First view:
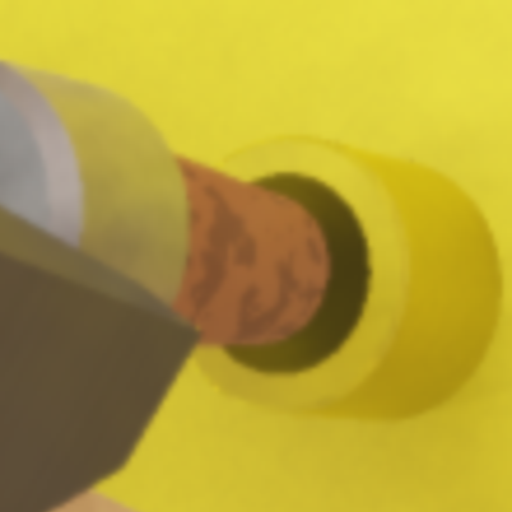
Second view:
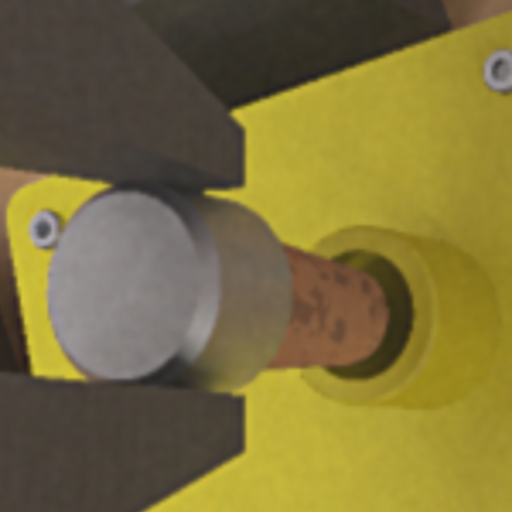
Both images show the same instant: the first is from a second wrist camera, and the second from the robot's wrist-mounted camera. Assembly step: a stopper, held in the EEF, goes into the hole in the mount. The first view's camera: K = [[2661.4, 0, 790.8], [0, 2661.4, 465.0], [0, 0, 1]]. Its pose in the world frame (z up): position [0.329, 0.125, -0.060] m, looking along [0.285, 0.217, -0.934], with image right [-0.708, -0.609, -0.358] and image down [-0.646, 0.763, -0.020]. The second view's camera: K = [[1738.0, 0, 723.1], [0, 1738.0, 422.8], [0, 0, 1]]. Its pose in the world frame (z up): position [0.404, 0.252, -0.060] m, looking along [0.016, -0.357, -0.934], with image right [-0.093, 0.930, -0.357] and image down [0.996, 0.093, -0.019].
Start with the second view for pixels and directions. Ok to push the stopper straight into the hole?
Yes. It's lined up and straight, so push it straight in.
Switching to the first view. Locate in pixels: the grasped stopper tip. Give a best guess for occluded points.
(262, 268)
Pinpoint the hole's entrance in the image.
(282, 273)
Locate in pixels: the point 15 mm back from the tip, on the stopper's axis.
(103, 242)
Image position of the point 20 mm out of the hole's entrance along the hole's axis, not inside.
(66, 239)
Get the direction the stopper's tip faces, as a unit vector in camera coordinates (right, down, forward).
[0.36, 0.02, 0.93]
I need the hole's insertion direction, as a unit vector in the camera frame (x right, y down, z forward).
[0.36, 0.02, 0.93]
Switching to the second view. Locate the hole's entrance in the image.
(356, 315)
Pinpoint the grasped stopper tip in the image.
(345, 316)
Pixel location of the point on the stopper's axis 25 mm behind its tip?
(154, 290)
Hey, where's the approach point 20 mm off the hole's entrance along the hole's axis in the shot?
(212, 295)
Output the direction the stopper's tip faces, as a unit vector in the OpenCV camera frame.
[0.36, 0.02, 0.93]
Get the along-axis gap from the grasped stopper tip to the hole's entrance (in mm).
2 mm
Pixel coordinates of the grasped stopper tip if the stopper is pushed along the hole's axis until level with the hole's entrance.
(356, 317)
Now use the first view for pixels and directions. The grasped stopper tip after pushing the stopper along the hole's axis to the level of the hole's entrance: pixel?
(279, 271)
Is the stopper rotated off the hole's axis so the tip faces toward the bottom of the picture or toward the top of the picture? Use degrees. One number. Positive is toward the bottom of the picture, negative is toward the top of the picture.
0
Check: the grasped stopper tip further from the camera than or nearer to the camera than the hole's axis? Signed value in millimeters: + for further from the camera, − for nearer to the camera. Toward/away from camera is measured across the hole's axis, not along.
0
